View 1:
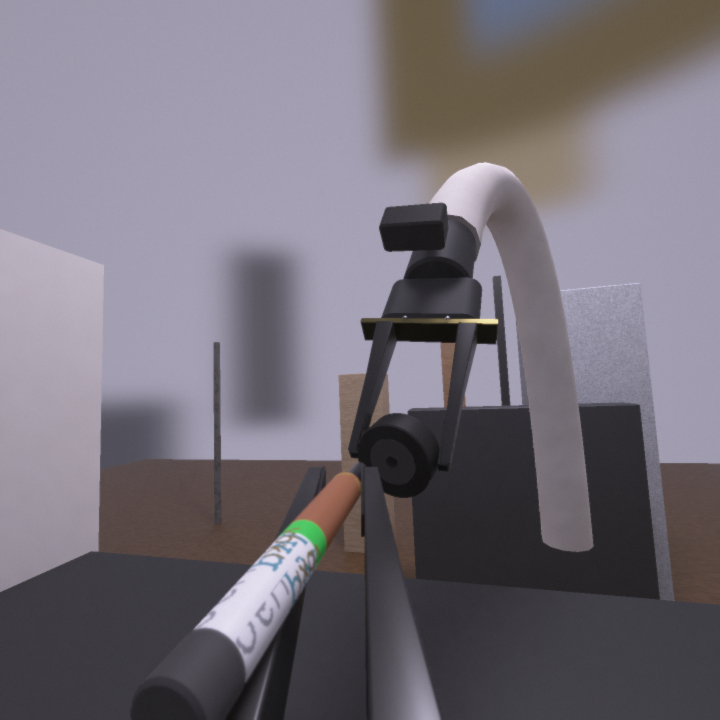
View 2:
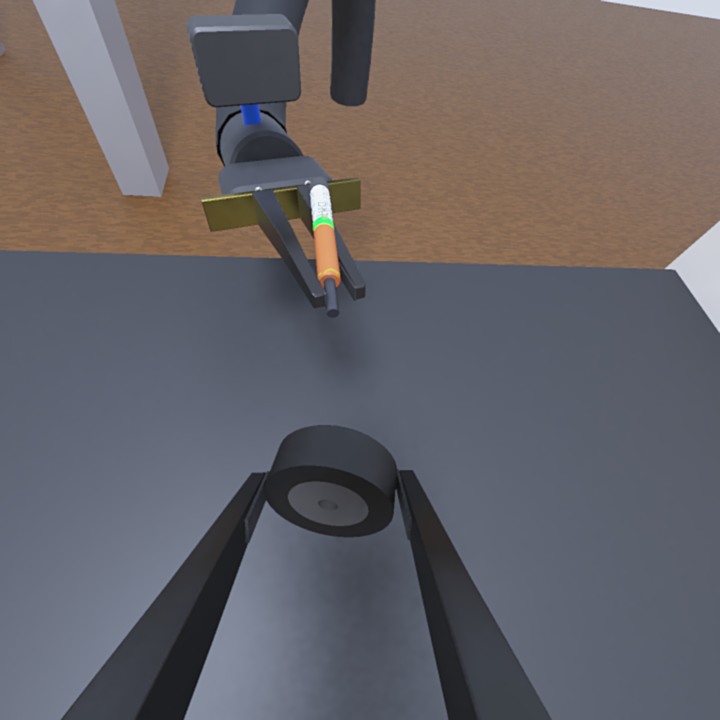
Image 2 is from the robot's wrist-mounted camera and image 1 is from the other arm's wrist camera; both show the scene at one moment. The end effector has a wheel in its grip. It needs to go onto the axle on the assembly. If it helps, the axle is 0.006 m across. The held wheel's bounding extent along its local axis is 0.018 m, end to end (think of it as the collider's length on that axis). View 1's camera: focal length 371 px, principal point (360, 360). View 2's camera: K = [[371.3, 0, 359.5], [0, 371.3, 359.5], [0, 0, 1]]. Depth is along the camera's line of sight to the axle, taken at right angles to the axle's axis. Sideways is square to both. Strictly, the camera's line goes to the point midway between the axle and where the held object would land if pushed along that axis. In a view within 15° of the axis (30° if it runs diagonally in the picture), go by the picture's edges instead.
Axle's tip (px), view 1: (360, 469)
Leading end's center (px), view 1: (391, 462)
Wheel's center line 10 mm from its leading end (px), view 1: (398, 454)
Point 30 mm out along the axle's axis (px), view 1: (373, 451)
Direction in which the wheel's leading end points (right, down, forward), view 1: [-0.48, 0.26, -0.84]
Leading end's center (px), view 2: (337, 463)
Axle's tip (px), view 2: (333, 313)
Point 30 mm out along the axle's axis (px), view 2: (338, 366)
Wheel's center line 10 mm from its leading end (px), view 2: (332, 486)
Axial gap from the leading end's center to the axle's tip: 65.8 mm
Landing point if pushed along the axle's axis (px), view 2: (325, 334)
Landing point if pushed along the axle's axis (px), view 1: (368, 507)
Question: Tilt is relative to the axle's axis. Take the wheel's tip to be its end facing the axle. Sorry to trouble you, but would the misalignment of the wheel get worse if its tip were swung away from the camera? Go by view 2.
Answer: Yes
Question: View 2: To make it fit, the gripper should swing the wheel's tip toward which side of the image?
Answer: Left
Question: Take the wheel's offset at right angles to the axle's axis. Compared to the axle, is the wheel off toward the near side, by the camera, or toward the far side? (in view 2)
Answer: Toward the far side, 15.1 mm.
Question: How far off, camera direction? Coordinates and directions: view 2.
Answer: 15.1 mm too far from the camera.
